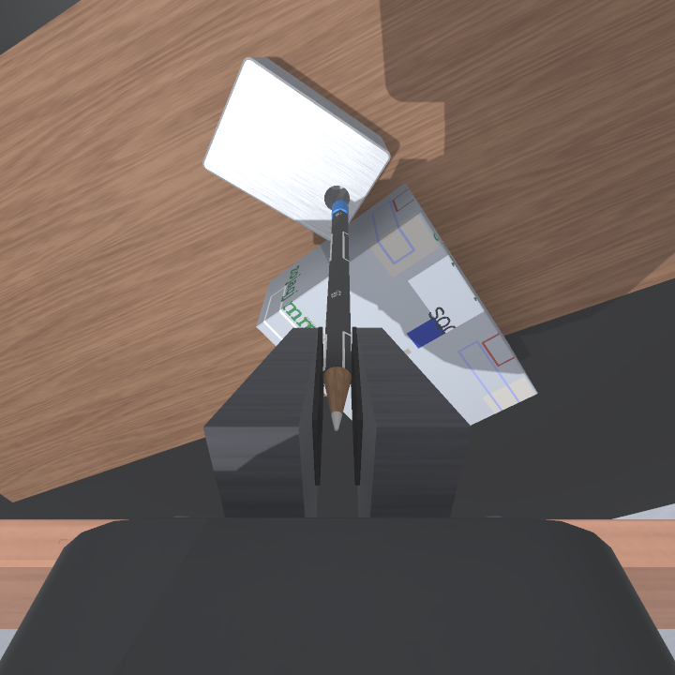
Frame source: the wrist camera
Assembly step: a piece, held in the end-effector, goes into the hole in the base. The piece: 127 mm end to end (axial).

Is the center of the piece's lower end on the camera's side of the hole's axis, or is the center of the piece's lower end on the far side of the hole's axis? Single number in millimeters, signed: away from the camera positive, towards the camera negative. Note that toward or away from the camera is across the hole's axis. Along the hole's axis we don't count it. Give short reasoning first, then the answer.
Leading end at [340, 207], hole at [336, 198]
Gap along the axis ≈ 6.7 mm
Pushed straight in, it lands at [340, 203]
Its miss has a component of 4.8 px away from the camera
Scale that way ≈ 2.25 px/mm
Offset = 4.8 / 2.25 = 2.1 mm
Answer: 2.1

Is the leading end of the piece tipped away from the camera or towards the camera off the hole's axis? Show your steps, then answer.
If it were straight, the piece would be seen about 17° from end-on
It's seen about 19° from end-on
Its back end leans 19 - 17 = 2° away from the camera, so its leading end points towards the camera
Answer: Towards

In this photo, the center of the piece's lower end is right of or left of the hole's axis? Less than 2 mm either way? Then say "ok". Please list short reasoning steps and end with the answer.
Leading end at [340, 207], hole at [336, 198]
Gap along the axis ≈ 6.7 mm
Pushed straight in, it lands at [340, 203]
Its miss has a component of 3.3 px right
Scale that way ≈ 2.22 px/mm
Offset = 3.3 / 2.22 = 1.5 mm
Answer: ok

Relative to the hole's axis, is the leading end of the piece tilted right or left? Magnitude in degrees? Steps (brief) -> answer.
Leading end at [340, 207]
50 mm back along its center line: [339, 257]
If it were straight, that would be at [340, 252]
The difference has a component of 1.3 px left
At about 2.94 px/mm, that's 1.3 / 2.94 = 0.4 mm
Its back end leans asin(0.4 / 50) = 0° that way
Answer: 0°
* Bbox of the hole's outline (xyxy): [324, 185, 349, 211]
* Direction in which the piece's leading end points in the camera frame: [0.01, -0.59, 0.81]
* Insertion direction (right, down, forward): [0.00, -0.56, 0.83]
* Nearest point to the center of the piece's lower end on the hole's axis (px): [336, 202]
